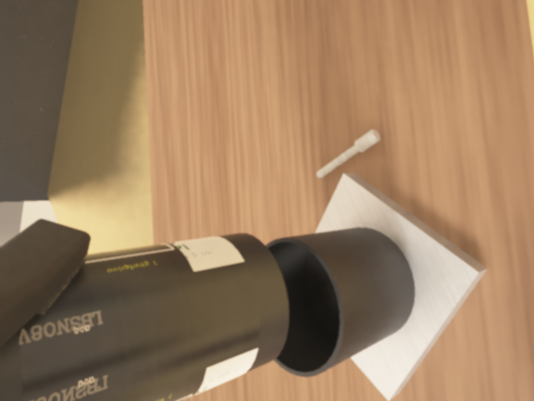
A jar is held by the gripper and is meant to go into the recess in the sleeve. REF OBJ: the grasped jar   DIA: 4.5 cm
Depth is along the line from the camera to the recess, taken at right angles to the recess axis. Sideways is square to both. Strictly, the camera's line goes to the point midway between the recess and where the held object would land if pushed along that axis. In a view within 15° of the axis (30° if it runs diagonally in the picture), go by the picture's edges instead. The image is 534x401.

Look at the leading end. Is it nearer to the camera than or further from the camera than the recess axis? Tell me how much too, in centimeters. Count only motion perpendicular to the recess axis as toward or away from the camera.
further, 0.08 cm

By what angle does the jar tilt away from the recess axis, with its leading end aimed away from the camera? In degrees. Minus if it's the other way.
-4.6

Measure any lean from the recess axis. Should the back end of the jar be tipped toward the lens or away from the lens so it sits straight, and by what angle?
Toward the lens, 4.6°

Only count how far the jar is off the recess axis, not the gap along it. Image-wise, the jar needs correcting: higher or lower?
Lower

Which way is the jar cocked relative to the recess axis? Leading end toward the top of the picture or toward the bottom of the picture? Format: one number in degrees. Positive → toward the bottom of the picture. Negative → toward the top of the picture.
-0.2

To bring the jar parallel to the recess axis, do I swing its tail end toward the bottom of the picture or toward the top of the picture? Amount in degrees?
up, 0.2°

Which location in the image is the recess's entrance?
(289, 305)

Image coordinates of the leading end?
(252, 295)

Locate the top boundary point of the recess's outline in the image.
(273, 244)

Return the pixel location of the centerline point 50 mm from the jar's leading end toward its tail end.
(98, 337)

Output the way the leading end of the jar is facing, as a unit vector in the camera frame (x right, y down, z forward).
[0.75, -0.03, 0.66]

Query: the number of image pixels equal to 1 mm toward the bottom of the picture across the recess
2.8

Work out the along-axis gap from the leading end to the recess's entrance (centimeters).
1.53 cm

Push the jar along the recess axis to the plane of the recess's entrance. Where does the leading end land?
(283, 287)

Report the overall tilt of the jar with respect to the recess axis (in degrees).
4.6°
